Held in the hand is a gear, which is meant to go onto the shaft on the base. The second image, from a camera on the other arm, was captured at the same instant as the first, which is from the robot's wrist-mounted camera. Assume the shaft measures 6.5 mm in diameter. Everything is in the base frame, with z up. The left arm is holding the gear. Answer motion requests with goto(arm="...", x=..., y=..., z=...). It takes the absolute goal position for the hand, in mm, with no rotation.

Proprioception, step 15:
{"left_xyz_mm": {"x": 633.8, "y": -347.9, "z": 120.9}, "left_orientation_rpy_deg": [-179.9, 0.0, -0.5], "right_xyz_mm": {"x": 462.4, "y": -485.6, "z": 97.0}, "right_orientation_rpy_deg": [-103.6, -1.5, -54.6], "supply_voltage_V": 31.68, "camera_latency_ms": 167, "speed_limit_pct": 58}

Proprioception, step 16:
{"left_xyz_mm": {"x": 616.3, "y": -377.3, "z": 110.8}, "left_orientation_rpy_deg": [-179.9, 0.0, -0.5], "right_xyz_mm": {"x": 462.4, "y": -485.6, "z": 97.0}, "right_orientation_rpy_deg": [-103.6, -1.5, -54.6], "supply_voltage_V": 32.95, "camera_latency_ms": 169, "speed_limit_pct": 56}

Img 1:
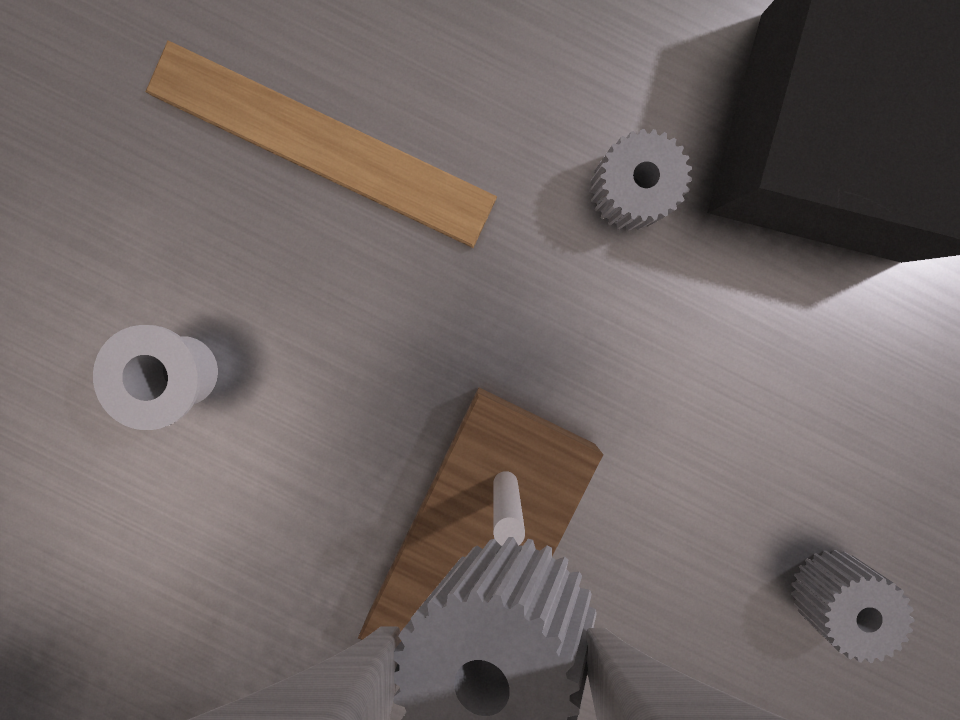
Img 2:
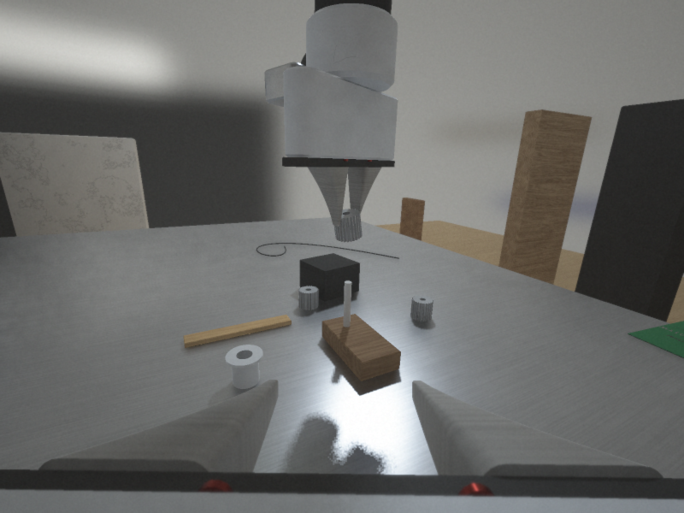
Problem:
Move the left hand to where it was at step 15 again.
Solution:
goto(arm="left", x=633.8, y=-347.9, z=120.9)
